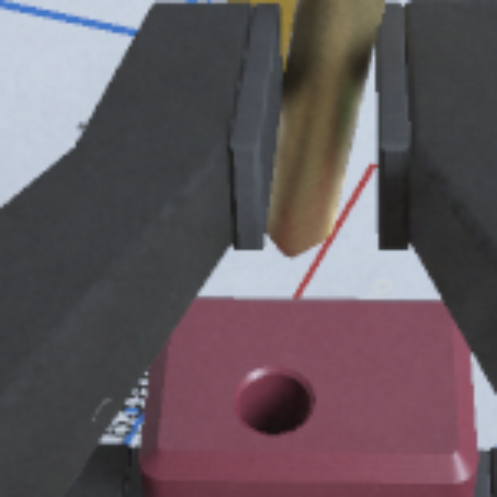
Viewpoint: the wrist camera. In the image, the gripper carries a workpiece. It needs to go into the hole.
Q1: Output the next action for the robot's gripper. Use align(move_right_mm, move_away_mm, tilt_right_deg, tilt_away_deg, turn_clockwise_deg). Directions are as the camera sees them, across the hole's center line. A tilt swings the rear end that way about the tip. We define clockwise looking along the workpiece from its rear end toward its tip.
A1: align(-2.1, -4.5, -8, -1, 0)
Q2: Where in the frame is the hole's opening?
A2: [274, 400]
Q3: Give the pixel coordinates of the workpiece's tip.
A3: [290, 249]
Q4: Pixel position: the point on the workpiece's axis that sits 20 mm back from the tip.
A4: [318, 111]
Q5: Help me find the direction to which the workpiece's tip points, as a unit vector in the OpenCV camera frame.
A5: [-0.16, 0.73, 0.66]
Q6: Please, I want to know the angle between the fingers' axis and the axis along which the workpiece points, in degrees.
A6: 74
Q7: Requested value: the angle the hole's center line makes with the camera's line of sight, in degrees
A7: 34
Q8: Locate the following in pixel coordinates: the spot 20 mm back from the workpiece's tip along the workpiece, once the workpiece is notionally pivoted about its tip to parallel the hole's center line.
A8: [288, 113]
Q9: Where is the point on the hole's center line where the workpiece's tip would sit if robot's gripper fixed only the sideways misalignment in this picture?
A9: [270, 283]
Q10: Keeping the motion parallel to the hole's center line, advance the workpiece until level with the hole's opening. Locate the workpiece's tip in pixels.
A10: [292, 366]
